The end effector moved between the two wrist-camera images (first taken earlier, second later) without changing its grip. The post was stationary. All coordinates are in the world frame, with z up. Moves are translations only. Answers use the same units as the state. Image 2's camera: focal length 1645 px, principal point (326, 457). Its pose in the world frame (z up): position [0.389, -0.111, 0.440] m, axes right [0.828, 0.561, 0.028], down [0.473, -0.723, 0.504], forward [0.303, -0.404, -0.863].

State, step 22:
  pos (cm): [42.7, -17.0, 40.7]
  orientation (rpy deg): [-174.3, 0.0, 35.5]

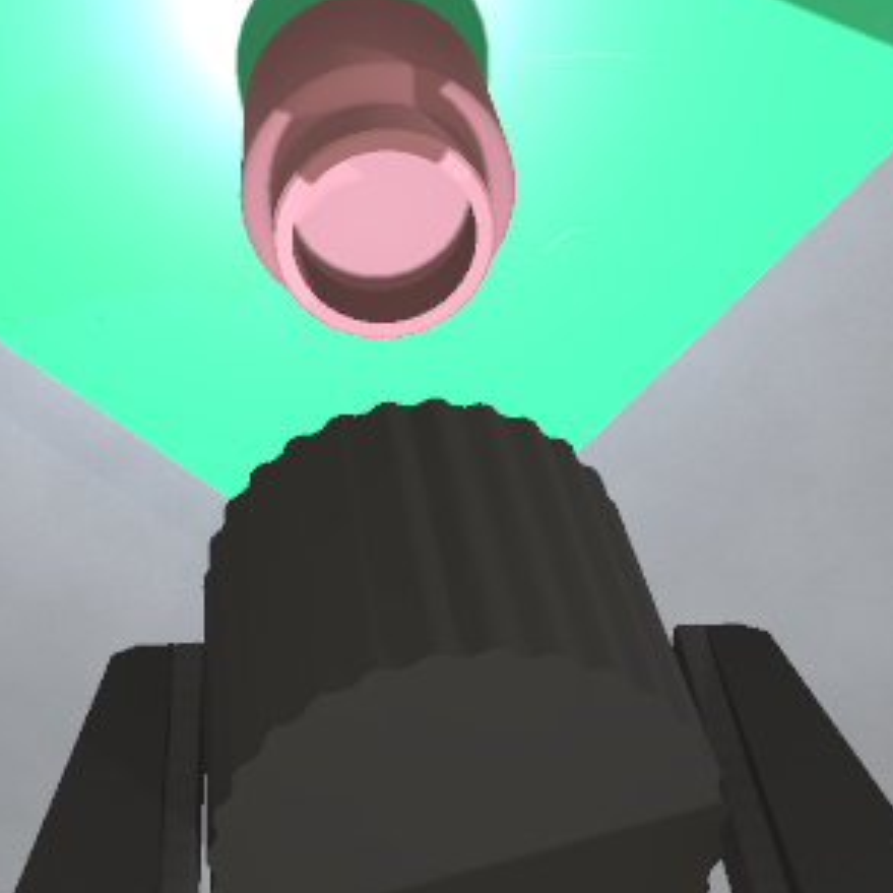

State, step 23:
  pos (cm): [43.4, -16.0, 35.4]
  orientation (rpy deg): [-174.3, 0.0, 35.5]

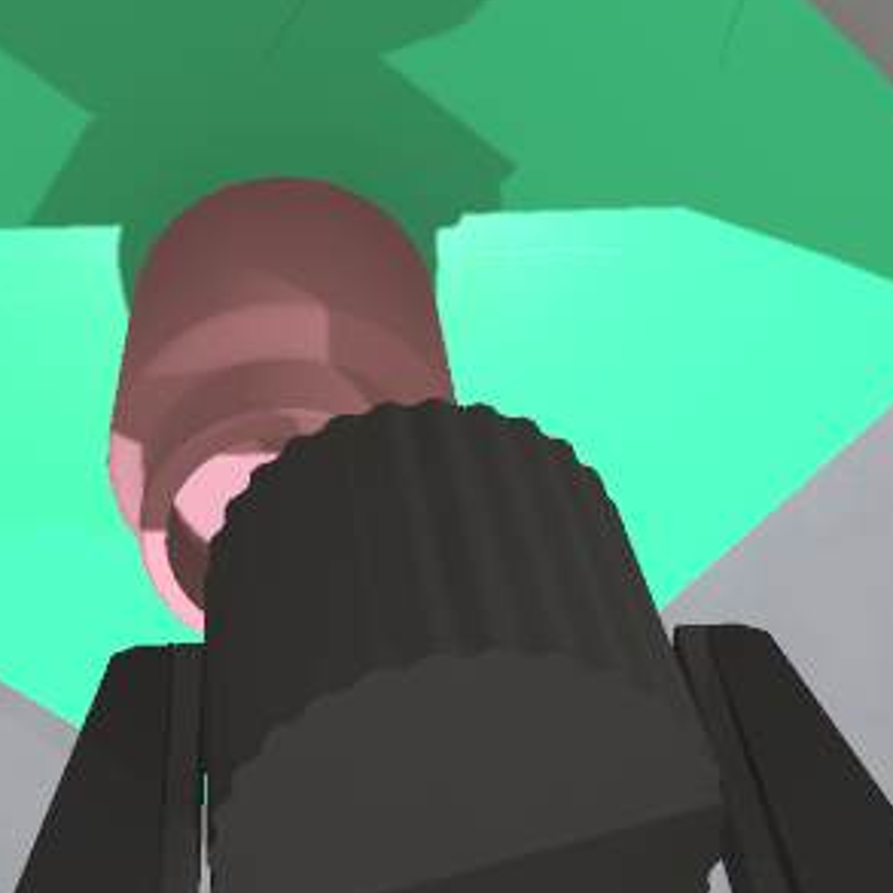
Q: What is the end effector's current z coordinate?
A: 35.4 cm
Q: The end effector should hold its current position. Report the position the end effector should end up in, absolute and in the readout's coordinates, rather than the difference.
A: [43.4, -16.0, 35.4]
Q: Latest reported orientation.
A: [-174.3, 0.0, 35.5]
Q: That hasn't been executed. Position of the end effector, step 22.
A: [42.7, -17.0, 40.7]
